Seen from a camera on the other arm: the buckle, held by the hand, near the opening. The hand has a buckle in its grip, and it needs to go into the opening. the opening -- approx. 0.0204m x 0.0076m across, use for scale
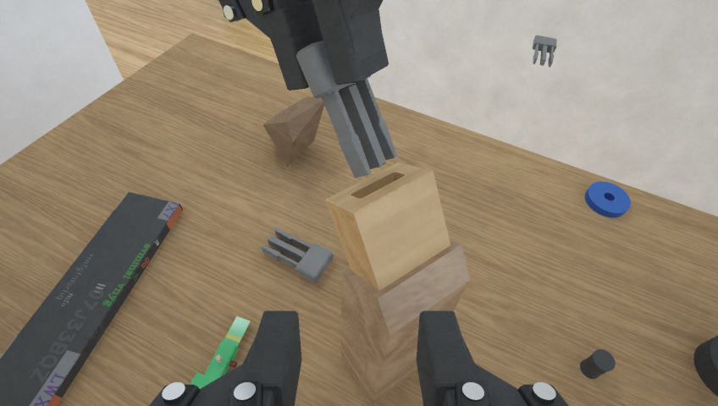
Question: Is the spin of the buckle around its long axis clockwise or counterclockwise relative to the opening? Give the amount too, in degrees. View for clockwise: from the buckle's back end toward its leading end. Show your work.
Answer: Across its leading end, its midline runs from (369, 168) to (383, 165)
Matched to the opening, that would run from (371, 166) to (381, 166)
So it's rolled about 20° counterclockwise
Final answer: counterclockwise, 20°

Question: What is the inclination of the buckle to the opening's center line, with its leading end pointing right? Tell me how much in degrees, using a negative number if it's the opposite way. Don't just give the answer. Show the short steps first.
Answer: Leading end at (376, 166)
30 mm back along its center line: (344, 87)
If it were straight, that would be at (352, 85)
The difference has a component of 8.0 px left
At about 2.96 px/mm, that's 8.0 / 2.96 = 2.7 mm
Its back end leans asin(2.7 / 30) = 5° that way, so its leading end points right
Final answer: +5

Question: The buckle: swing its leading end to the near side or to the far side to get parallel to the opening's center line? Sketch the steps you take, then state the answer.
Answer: If it were straight, the buckle would be seen about 71° from end-on
It's seen about 79° from end-on
Its back end leans 79 - 71 = 8° to the far side, so its leading end points to the near side
Final answer: far side

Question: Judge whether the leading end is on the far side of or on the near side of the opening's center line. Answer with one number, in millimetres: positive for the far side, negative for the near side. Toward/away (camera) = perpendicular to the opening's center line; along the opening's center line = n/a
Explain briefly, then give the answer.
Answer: Leading end at (376, 166), opening at (378, 184)
Gap along the axis ≈ 6.0 mm
Pushed straight in, it lands at (380, 181)
Its miss has a component of 2.3 px to the far side
Scale that way ≈ 1.0 px/mm
Offset = 2.3 / 1.0 = 2.3 mm
Final answer: +2.3

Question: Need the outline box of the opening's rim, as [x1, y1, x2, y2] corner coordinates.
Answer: [349, 171, 406, 199]

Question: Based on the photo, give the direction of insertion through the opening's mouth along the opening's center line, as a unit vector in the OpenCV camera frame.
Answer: [0.28, 0.87, 0.39]

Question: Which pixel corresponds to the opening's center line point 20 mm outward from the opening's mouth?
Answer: (362, 132)
